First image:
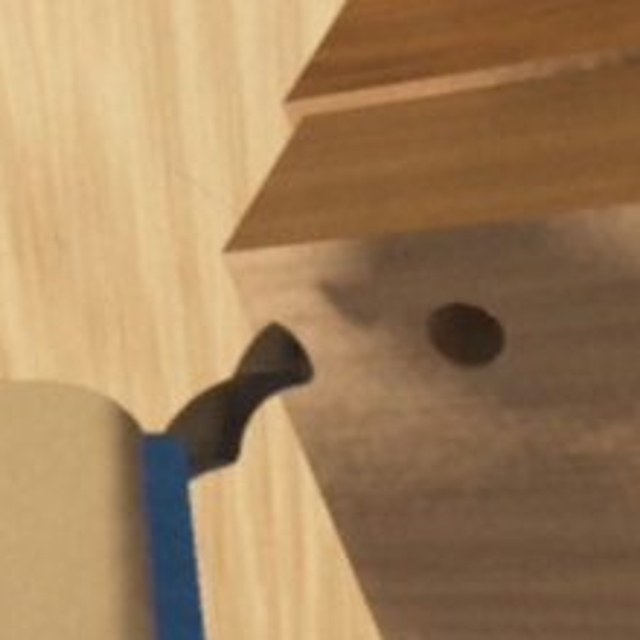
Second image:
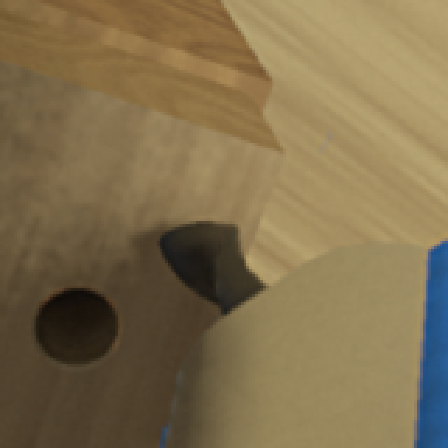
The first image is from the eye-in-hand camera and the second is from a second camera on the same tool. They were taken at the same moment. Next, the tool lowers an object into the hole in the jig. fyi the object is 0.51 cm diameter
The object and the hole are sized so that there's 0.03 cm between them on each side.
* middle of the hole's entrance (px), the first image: [464, 337]
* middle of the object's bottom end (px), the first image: [290, 351]
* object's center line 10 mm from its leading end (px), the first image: [233, 410]
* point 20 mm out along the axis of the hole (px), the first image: [386, 523]
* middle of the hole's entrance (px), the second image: [77, 328]
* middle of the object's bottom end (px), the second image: [195, 238]
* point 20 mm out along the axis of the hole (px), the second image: [91, 435]
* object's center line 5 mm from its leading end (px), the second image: [220, 264]
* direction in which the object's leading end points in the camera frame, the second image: [-0.46, -0.33, 0.82]
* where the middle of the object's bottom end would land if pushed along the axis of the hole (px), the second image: [186, 213]
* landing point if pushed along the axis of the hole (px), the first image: [316, 301]
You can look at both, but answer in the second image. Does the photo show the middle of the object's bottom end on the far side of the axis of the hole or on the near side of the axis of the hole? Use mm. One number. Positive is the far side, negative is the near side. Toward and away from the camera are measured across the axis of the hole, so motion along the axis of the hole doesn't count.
-6.4
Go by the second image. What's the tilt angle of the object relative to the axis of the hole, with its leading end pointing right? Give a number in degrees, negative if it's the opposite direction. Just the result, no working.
-12
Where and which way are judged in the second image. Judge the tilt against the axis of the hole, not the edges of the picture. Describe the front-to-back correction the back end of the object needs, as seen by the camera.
Leaning toward the camera
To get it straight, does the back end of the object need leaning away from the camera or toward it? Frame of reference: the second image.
Toward the camera
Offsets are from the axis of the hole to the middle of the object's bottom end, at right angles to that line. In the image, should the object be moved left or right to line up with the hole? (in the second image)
Left
